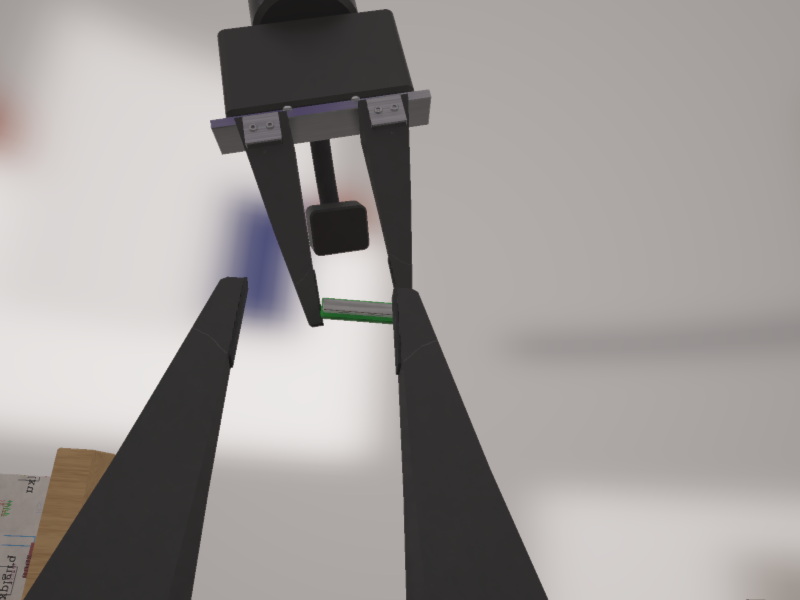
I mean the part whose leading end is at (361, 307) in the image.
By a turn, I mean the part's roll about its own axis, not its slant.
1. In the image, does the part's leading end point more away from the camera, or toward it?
toward
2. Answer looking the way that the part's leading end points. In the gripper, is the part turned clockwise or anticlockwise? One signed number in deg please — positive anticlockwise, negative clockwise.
+14.7
